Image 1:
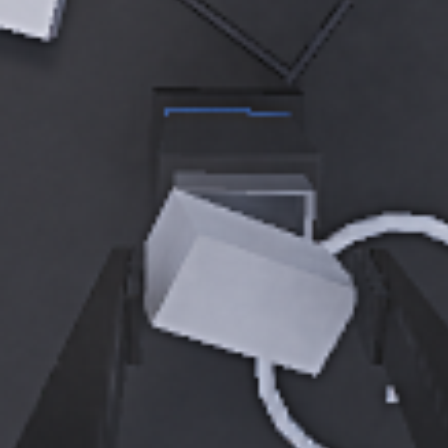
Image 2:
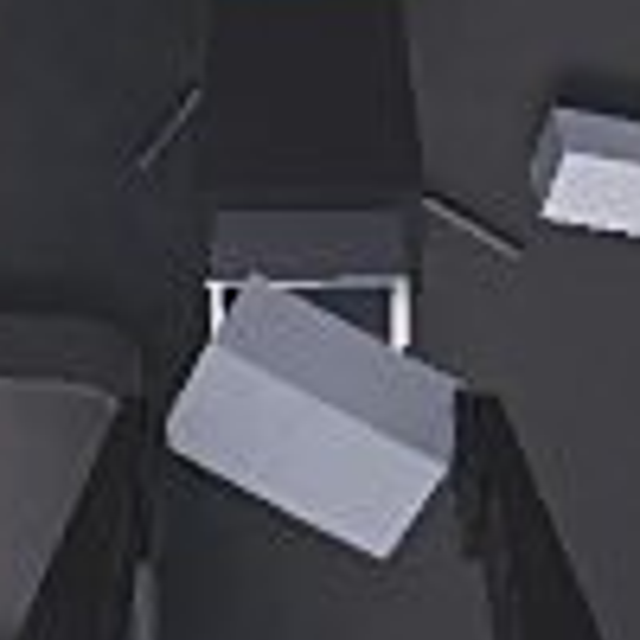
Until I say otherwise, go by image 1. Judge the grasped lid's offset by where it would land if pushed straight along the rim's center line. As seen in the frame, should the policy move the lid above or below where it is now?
Above
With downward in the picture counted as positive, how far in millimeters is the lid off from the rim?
+2 mm
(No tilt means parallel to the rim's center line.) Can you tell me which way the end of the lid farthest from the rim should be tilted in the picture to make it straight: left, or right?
Left
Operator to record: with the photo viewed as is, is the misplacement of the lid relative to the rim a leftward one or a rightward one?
Leftward
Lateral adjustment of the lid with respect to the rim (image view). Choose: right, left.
Right
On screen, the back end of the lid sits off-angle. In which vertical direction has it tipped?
Down
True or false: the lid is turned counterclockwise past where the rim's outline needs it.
False
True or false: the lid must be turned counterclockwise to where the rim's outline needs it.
True
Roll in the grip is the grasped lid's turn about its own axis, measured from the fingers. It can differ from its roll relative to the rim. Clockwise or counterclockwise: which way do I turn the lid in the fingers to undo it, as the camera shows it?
counterclockwise
